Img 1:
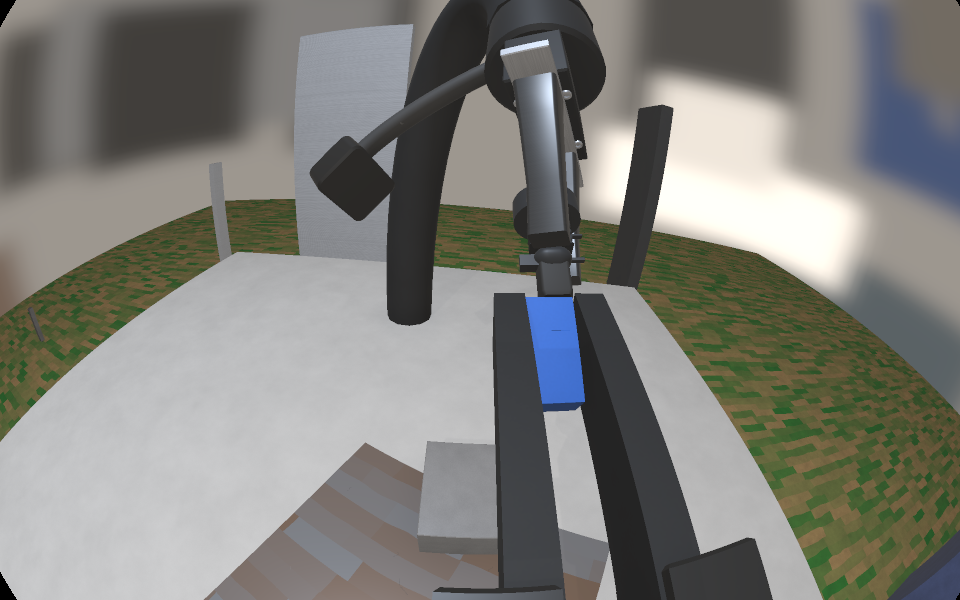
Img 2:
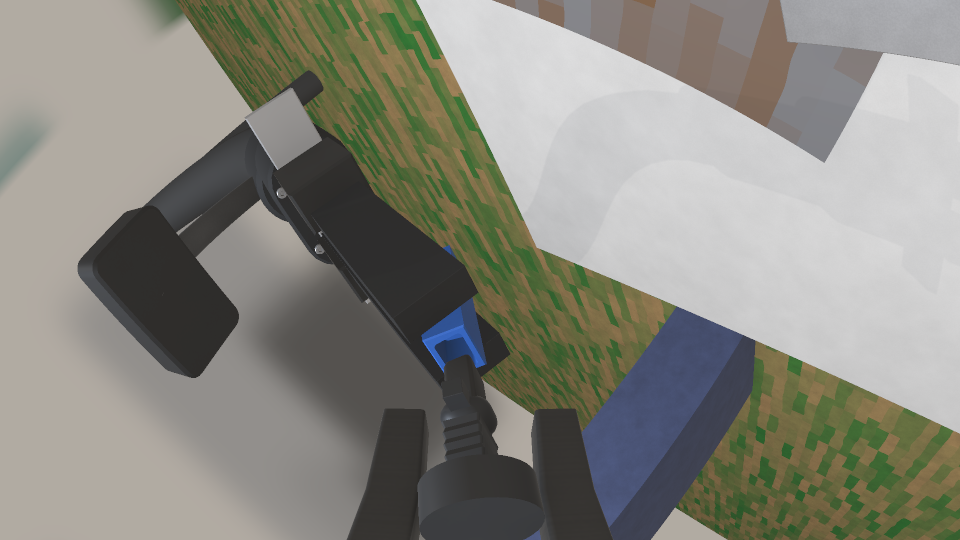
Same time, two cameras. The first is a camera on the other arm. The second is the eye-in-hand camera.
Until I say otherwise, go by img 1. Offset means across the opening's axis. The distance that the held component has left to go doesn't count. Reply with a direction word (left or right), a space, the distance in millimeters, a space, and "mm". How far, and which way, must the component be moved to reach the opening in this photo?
left 4.2 mm
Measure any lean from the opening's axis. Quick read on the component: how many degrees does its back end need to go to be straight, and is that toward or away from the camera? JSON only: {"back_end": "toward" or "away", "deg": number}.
{"back_end": "away", "deg": 2}
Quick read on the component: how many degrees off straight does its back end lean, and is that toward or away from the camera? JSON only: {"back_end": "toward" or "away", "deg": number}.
{"back_end": "toward", "deg": 2}
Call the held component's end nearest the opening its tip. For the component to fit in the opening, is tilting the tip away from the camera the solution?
No
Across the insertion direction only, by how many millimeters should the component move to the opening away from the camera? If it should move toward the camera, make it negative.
-1.0 mm
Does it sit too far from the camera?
Yes.
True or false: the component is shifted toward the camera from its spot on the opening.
False
